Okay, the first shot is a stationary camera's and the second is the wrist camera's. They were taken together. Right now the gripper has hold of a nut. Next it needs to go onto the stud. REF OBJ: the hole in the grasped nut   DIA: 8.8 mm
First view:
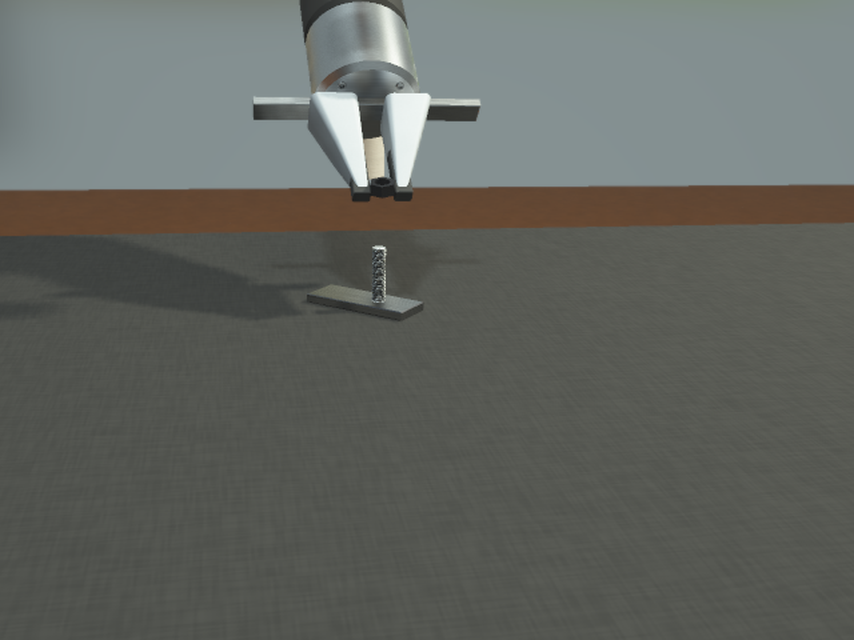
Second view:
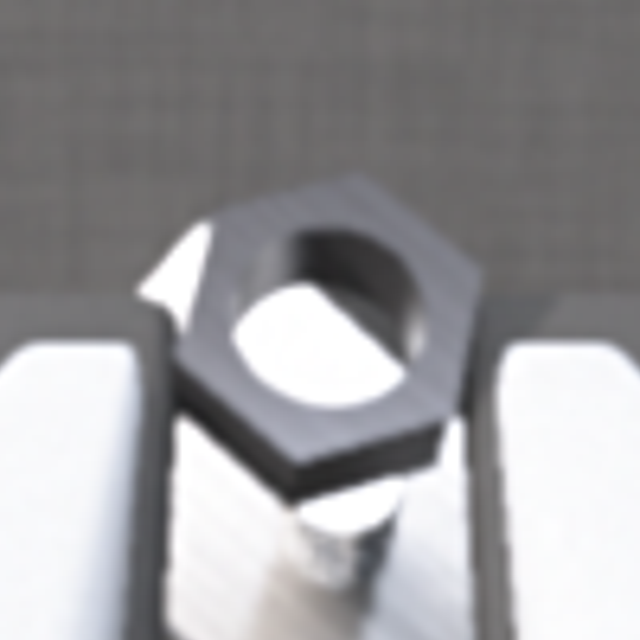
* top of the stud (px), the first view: (379, 247)
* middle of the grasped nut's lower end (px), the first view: (382, 193)
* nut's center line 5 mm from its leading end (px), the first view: (382, 184)
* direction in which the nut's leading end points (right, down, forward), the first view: [-0.02, 0.85, 0.52]
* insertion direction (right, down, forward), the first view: [-0.03, 0.95, 0.31]
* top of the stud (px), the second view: (342, 466)
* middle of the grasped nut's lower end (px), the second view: (320, 372)
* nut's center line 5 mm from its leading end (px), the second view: (327, 328)
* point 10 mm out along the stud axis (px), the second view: (344, 439)
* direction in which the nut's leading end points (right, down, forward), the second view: [-0.06, 0.46, 0.89]
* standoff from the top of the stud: 31 mm
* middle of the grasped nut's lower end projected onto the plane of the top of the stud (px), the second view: (320, 466)
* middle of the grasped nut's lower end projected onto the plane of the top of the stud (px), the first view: (381, 247)

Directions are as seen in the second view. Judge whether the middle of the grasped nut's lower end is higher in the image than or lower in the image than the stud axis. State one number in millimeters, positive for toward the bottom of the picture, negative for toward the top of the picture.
0

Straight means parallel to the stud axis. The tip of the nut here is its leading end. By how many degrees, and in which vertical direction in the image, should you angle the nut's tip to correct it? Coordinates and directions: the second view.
13° up

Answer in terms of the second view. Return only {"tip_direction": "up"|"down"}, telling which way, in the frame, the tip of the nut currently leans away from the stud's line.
{"tip_direction": "down"}

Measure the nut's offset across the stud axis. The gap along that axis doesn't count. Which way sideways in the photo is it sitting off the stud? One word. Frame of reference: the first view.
right
